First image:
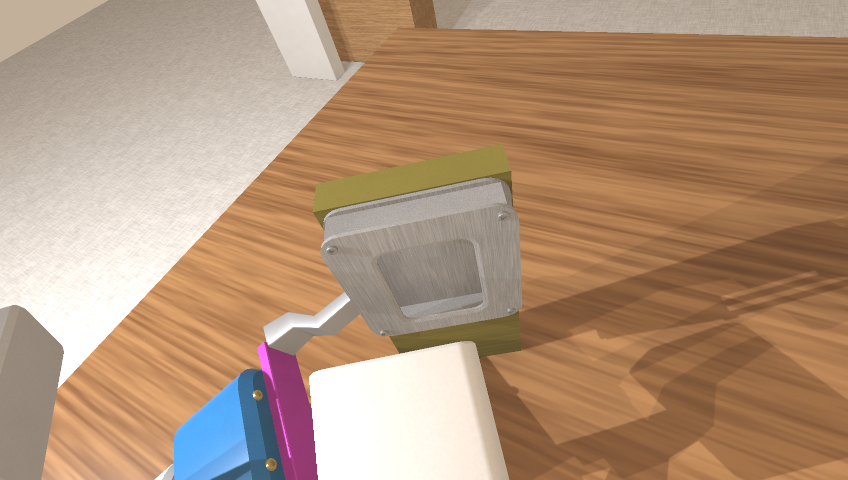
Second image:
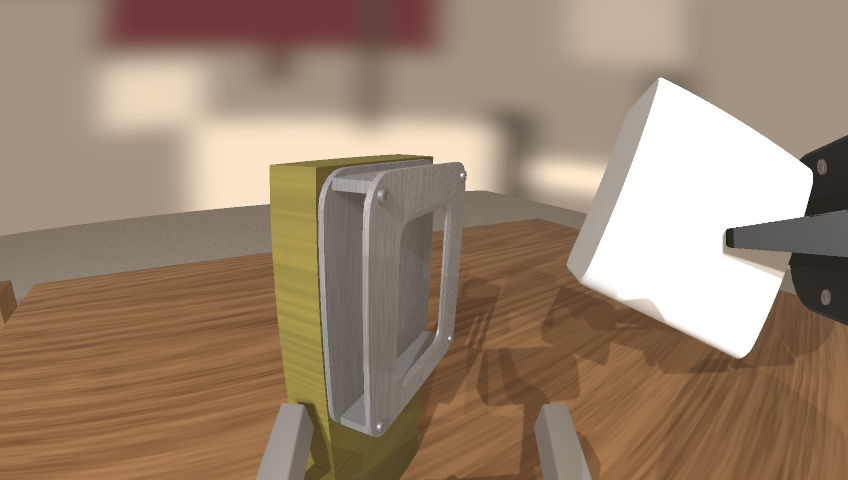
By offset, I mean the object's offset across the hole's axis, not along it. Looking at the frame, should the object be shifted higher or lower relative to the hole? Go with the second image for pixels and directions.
Lower
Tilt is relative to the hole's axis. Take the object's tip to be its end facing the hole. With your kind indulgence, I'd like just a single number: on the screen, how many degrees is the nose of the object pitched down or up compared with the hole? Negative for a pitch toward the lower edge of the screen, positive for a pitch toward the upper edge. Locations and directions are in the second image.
+16°
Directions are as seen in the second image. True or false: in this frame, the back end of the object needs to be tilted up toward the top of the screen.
True
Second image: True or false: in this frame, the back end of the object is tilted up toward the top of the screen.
False
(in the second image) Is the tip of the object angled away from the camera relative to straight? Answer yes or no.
no
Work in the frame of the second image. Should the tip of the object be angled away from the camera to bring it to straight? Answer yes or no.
yes
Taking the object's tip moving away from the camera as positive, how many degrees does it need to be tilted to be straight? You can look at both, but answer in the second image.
8°
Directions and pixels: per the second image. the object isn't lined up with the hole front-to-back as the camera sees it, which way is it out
forward, toward the camera
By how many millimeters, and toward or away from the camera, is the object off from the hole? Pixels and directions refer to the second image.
18.8 mm toward the camera.
